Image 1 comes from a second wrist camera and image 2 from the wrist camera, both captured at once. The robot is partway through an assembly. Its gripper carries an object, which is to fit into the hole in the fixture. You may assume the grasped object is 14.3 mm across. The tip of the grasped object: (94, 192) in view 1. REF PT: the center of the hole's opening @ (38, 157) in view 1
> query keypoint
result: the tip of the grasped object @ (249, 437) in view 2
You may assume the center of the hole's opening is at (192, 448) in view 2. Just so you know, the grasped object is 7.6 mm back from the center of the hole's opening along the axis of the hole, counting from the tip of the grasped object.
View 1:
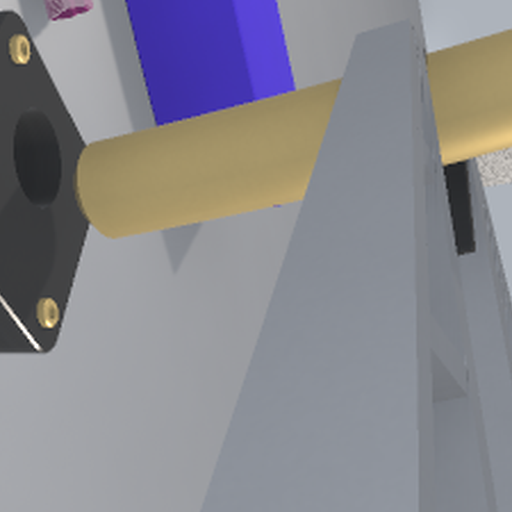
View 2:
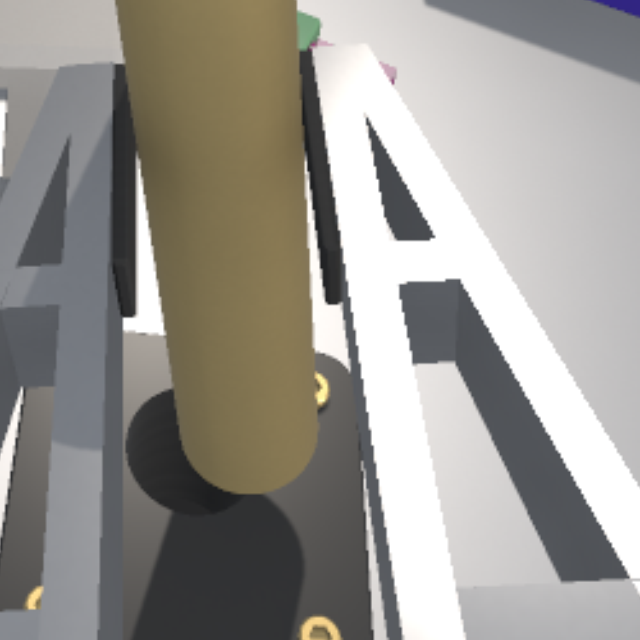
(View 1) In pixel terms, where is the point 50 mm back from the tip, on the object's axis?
(427, 111)

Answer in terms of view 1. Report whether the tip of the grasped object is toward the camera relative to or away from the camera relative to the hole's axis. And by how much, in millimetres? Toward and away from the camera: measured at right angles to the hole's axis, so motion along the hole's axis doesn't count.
away, 2 mm

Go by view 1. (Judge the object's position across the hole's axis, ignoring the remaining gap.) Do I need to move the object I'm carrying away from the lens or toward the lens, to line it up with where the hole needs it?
I need to move it toward the lens.

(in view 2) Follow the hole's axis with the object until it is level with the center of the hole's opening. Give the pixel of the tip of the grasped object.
(241, 477)

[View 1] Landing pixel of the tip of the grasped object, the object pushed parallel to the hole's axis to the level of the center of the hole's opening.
(48, 195)

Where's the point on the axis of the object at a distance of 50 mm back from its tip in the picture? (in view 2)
(216, 102)

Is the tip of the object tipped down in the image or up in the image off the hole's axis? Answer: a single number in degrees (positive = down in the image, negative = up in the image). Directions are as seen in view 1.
6

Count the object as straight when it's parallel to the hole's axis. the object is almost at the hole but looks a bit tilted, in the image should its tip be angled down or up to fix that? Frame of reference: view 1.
its tip should be angled up.

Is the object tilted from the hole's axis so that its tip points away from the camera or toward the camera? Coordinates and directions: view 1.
away

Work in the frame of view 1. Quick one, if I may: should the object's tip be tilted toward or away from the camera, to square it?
Toward

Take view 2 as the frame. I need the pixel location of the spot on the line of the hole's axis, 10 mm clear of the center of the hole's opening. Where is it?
(201, 394)

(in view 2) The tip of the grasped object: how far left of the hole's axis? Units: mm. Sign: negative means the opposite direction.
-6

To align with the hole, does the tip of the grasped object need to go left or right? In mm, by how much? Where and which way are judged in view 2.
left, 6 mm

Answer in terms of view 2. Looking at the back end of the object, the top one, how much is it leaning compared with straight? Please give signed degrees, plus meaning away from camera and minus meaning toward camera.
-3°

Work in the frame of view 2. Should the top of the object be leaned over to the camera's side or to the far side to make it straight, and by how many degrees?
To the far side, 3 degrees.
